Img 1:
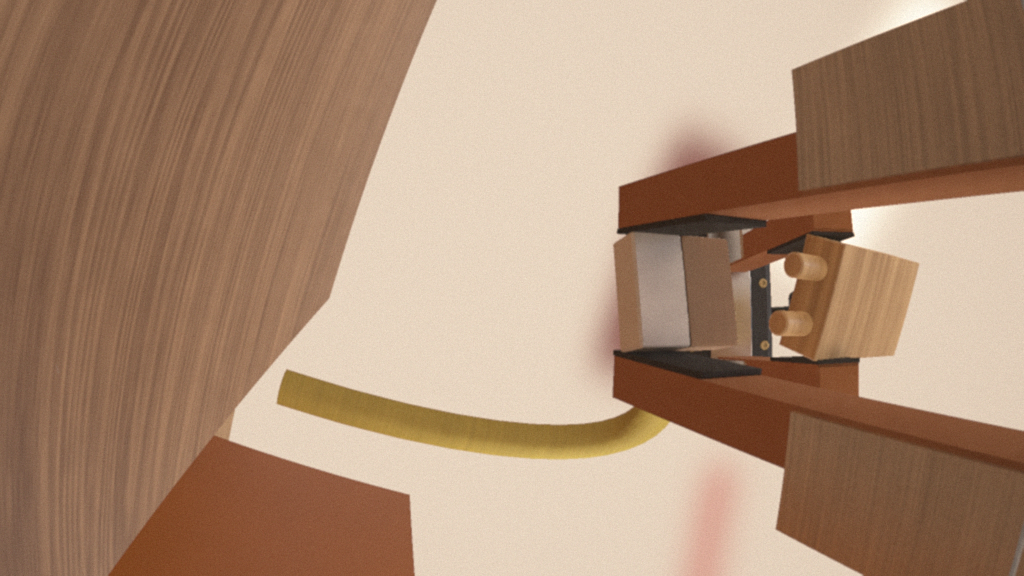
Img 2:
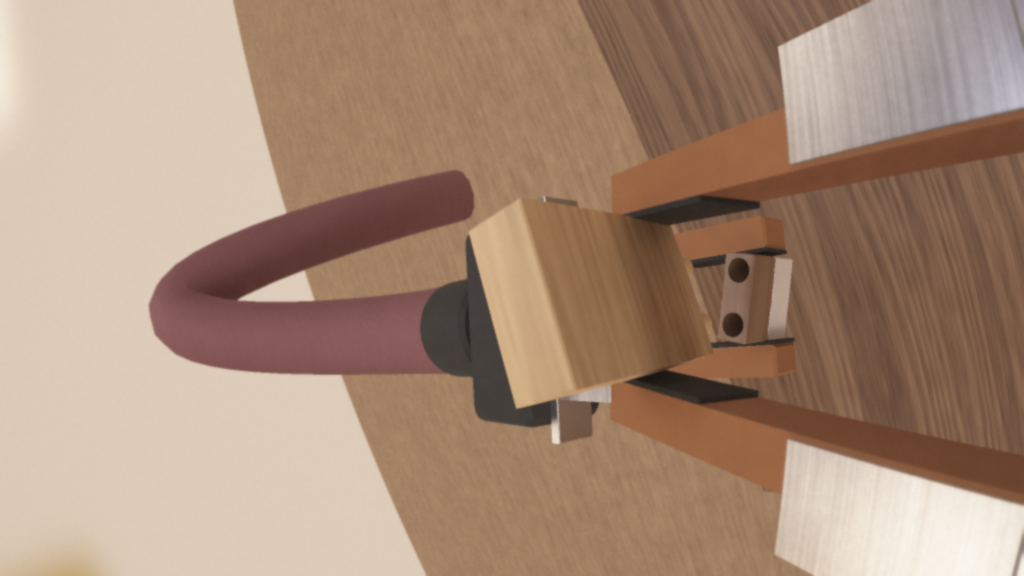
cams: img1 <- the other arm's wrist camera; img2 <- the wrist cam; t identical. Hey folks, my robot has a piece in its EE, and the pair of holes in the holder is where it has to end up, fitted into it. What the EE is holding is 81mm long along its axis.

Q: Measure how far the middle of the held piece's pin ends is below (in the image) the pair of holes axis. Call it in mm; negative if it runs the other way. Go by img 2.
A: -0.7
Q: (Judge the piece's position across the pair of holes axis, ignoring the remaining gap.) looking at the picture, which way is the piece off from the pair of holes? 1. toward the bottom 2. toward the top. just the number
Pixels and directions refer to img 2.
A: 2
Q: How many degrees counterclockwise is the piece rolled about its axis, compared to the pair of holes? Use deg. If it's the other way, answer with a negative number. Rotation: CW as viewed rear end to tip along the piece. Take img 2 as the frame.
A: +27
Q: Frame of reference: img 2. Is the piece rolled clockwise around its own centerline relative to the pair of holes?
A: No
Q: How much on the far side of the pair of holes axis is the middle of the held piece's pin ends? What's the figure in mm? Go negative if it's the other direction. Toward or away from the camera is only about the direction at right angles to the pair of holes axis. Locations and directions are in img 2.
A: +1.8
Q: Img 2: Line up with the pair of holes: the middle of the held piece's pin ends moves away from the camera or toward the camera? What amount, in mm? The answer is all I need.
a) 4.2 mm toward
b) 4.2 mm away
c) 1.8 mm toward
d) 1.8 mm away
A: c
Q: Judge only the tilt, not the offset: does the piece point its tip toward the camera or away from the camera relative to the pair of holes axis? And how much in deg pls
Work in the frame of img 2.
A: Away, 10°
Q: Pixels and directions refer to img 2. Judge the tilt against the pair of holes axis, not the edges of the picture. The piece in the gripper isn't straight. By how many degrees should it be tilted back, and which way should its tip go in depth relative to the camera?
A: 10°, tip toward the camera
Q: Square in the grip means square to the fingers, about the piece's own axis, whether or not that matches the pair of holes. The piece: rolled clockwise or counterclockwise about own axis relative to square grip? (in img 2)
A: Counterclockwise
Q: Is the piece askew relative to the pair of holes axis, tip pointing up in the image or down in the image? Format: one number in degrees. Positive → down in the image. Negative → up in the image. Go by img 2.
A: -1
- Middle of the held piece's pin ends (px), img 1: x=785, y=294
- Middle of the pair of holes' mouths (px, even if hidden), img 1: x=721, y=295
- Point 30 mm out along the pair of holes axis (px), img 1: x=792, y=297
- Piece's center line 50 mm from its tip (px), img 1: x=859, y=301
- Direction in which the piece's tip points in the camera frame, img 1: [-0.89, -0.06, -0.45]
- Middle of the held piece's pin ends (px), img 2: x=691, y=296
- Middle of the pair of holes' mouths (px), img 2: x=735, y=297
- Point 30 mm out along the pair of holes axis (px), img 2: x=686, y=298
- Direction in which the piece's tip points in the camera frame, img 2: [0.68, -0.01, 0.74]
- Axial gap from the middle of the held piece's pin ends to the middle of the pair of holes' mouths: 24.7 mm
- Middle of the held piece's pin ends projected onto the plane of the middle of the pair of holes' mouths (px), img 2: x=731, y=295
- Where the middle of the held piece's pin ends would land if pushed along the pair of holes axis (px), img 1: x=725, y=292
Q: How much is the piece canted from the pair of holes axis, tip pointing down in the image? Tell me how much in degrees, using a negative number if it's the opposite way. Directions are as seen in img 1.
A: -2
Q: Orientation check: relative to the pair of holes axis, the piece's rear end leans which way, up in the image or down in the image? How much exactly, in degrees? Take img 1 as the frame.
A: Down, 2°
